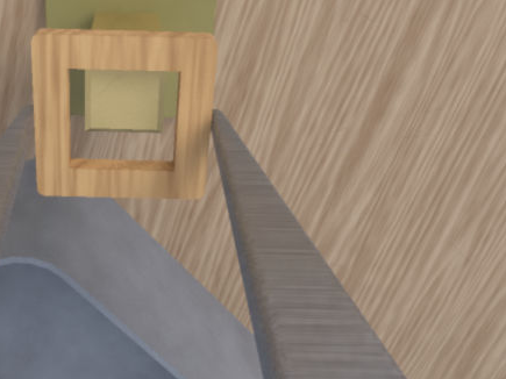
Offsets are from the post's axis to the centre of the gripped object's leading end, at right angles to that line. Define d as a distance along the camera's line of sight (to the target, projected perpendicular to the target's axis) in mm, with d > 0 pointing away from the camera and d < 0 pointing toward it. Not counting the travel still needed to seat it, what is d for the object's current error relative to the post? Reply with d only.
1.9
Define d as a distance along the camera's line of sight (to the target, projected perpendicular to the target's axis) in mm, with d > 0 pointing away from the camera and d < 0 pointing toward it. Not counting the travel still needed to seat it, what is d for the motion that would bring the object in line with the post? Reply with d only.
-1.9
